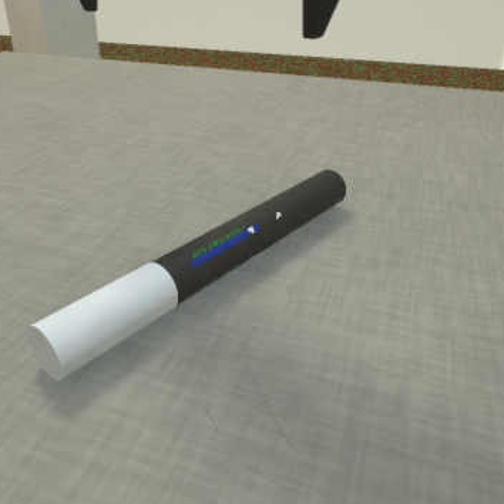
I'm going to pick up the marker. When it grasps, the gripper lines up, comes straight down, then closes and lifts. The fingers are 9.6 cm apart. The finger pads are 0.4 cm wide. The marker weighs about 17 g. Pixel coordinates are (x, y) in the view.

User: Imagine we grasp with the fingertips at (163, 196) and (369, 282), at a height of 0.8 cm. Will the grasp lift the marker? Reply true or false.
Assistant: true
